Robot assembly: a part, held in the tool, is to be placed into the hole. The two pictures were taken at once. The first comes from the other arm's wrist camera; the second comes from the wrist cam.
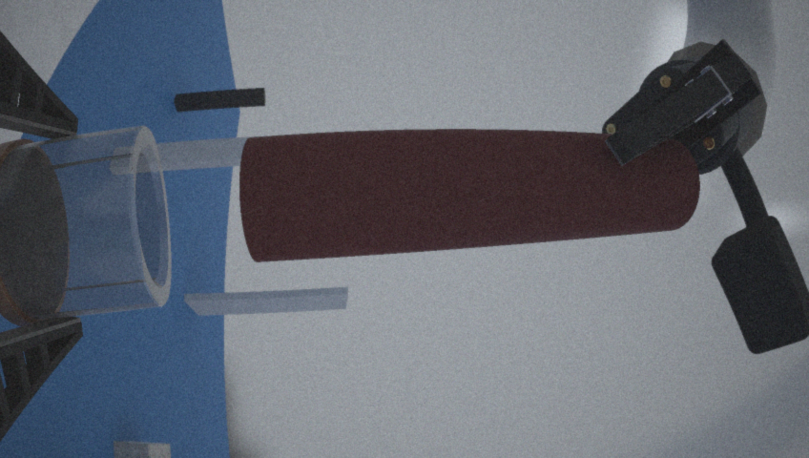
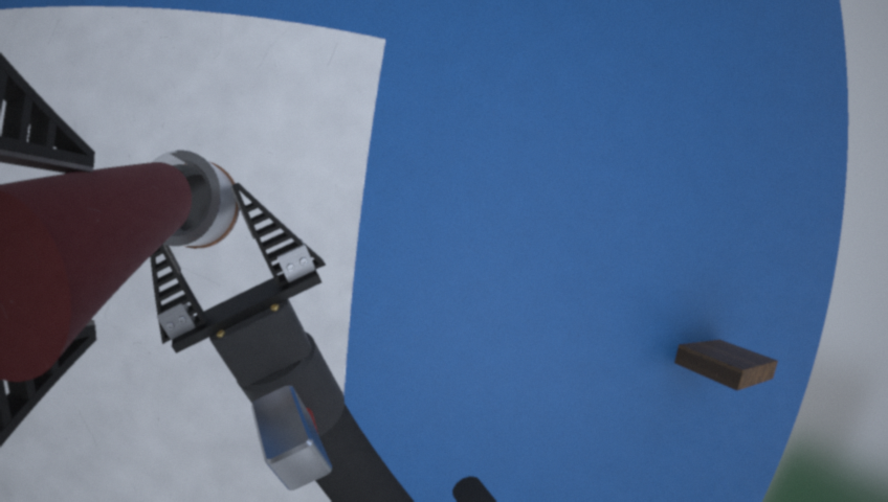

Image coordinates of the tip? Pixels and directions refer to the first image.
(254, 199)

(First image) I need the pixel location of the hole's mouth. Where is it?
(153, 215)

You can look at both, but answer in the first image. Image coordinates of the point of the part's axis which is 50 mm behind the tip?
(454, 189)

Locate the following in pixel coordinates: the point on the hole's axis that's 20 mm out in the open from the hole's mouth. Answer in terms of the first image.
(229, 207)

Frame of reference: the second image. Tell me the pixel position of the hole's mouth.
(176, 197)

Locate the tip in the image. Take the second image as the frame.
(156, 199)

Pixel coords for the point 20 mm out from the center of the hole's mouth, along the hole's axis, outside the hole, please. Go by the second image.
(161, 193)

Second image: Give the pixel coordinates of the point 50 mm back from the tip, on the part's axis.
(120, 217)

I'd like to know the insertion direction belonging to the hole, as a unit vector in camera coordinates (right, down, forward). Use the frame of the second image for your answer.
[-0.26, -0.02, 0.97]

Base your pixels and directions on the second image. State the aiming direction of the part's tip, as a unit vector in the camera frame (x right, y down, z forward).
[-0.39, -0.21, 0.90]

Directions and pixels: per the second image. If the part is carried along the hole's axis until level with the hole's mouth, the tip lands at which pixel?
(176, 204)

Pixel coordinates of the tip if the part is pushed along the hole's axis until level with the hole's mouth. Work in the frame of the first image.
(150, 211)

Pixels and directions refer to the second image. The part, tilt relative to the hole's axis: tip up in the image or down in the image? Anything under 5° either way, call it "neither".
up

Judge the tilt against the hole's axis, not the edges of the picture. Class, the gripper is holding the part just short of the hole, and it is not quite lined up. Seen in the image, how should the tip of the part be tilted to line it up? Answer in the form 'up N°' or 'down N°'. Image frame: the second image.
down 8.9°

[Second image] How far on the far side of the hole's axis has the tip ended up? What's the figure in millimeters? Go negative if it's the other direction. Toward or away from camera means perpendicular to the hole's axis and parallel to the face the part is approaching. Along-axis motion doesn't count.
-1.3

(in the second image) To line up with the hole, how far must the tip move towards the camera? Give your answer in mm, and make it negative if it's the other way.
-1.3

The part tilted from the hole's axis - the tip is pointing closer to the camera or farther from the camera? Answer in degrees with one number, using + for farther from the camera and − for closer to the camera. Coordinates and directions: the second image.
10.8

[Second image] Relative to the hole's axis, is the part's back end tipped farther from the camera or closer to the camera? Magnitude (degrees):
closer, 10.8°

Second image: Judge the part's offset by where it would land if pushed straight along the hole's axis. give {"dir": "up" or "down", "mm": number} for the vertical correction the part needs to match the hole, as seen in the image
{"dir": "up", "mm": 3.1}

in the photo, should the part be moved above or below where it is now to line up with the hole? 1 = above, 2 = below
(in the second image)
1

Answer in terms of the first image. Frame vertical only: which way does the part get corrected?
Toward the bottom

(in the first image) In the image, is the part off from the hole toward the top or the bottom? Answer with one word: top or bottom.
top

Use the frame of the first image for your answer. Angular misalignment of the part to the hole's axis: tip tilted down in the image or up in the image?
up

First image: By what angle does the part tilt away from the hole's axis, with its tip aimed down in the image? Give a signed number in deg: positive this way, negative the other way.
-1.9

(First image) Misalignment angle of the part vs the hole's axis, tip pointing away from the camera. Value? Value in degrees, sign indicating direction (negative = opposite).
13.8

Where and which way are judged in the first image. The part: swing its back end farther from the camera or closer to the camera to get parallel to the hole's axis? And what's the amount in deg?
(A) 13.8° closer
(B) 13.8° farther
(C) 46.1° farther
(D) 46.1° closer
B
